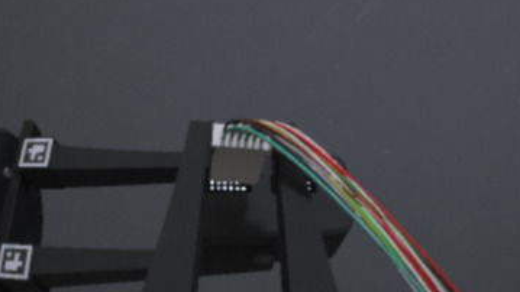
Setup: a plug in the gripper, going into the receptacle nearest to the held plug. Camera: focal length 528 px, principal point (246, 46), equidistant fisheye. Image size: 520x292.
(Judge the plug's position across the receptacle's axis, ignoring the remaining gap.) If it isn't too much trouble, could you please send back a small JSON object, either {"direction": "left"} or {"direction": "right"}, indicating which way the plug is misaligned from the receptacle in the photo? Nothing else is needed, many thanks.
{"direction": "right"}
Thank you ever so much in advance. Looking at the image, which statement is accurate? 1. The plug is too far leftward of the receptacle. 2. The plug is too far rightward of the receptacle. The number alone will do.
2
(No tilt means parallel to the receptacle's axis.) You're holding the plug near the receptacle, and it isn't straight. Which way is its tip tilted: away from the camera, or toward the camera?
away
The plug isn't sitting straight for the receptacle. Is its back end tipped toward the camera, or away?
Toward
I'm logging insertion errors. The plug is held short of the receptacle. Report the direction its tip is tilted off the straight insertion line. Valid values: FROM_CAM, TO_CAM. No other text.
FROM_CAM
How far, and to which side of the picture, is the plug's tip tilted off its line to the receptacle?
4° to the left
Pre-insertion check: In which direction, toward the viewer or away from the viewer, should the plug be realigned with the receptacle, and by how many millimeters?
Away from the viewer, 2.1 mm
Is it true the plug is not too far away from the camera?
Yes
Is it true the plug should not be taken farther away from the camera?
No
